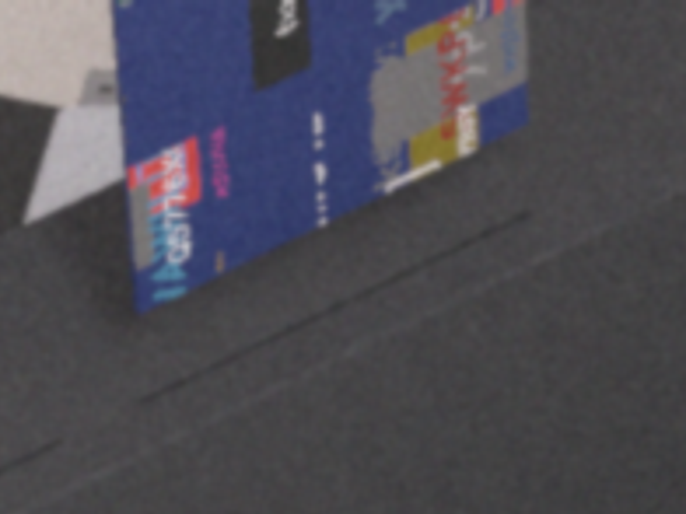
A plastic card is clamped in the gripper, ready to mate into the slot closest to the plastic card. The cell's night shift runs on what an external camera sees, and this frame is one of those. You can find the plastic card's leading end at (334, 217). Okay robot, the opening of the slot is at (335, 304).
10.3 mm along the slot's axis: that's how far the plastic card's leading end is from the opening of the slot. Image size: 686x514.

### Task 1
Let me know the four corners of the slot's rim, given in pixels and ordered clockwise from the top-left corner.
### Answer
(141, 394), (515, 213), (522, 217), (149, 399)
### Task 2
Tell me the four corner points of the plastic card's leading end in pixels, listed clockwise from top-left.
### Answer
(145, 307), (513, 126), (518, 129), (150, 310)
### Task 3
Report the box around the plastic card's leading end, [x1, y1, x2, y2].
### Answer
[145, 126, 518, 310]
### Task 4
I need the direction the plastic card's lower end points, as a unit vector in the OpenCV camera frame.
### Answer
[0.12, 0.75, 0.65]
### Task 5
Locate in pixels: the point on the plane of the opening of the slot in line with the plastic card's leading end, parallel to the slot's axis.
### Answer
(338, 296)
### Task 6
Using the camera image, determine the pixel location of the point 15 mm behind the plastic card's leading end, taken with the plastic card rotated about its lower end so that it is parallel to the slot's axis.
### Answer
(328, 97)
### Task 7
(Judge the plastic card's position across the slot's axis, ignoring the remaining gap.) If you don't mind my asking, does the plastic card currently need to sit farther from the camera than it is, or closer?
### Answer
closer
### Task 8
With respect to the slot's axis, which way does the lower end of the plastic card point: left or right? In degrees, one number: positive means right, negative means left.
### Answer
0
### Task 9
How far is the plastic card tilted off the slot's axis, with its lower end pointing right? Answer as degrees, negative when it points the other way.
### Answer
0
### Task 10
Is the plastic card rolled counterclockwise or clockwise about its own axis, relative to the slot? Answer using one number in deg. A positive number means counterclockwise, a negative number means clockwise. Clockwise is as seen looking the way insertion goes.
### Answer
0
